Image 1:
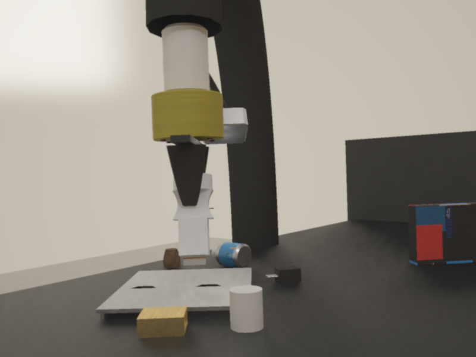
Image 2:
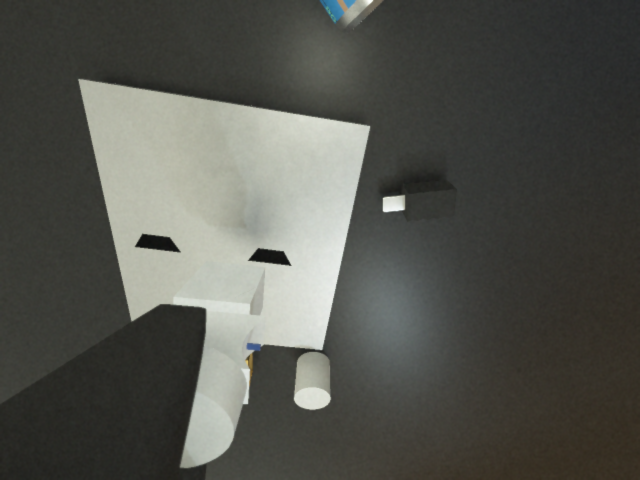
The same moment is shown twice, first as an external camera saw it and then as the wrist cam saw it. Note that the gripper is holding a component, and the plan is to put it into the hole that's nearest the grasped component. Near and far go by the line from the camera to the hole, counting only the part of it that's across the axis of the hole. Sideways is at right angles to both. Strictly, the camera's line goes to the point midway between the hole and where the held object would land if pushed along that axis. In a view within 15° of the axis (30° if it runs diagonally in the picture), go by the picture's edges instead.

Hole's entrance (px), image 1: [208, 285]
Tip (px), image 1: [195, 265]
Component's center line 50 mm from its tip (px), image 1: [193, 208]
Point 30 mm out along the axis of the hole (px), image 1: [207, 251]
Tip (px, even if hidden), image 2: [240, 276]
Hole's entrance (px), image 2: [270, 256]
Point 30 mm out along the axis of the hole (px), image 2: [260, 294]
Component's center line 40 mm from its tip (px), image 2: [212, 324]
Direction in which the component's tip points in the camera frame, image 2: [-0.02, -0.30, 0.95]
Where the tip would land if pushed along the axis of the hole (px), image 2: [248, 255]
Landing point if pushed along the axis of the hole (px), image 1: [195, 285]
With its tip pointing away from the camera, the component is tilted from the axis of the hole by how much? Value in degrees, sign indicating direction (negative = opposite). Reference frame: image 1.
-12.3
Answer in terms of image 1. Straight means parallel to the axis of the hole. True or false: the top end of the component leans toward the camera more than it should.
False
